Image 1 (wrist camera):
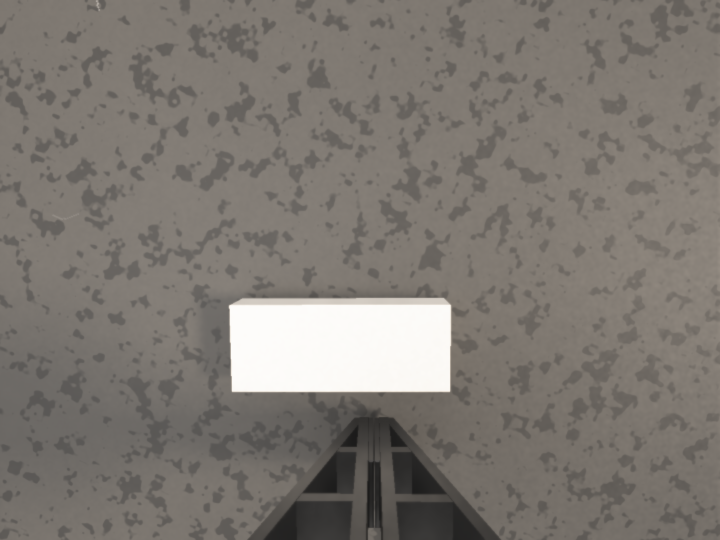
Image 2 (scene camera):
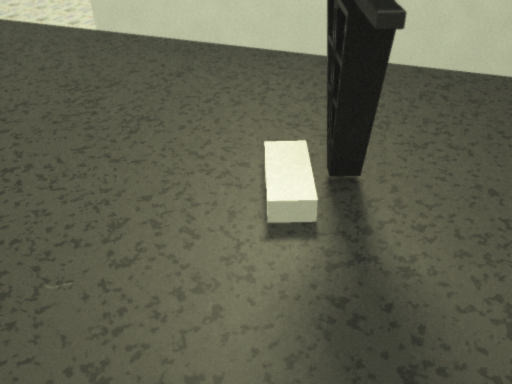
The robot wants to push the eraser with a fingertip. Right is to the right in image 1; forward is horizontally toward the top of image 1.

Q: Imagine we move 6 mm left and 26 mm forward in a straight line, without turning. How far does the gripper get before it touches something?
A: About 10 mm
